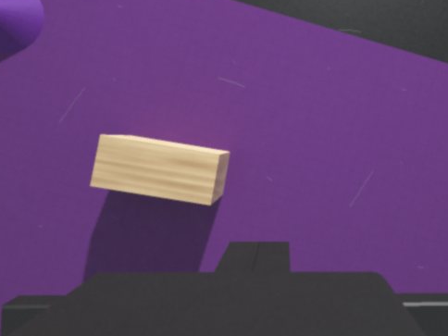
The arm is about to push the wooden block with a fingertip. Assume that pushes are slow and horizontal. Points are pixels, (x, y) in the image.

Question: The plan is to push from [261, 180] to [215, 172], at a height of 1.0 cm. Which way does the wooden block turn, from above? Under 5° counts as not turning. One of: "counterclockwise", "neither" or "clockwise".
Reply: neither
